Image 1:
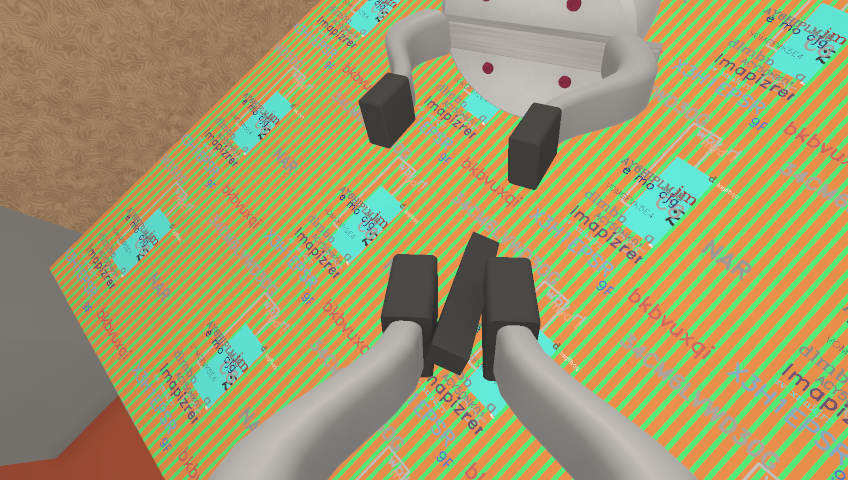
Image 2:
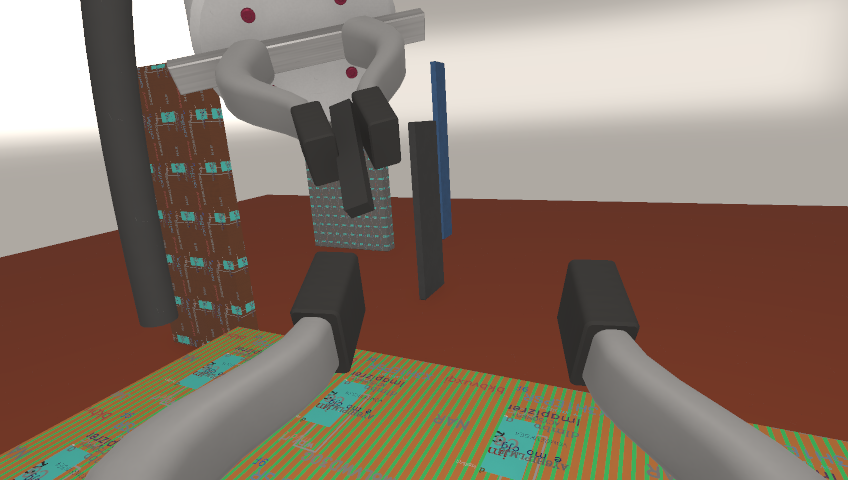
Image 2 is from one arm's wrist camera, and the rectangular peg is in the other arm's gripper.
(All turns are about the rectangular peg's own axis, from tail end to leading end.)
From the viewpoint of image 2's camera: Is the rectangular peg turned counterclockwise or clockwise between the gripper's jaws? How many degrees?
counterclockwise, 19 degrees

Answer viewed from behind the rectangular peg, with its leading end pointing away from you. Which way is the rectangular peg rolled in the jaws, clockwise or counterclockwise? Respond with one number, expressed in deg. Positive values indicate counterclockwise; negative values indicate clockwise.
-19

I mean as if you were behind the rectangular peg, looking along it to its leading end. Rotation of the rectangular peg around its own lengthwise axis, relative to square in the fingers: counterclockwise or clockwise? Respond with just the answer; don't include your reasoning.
clockwise

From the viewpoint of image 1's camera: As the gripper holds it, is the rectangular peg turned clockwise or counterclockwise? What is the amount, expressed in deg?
clockwise, 19 degrees
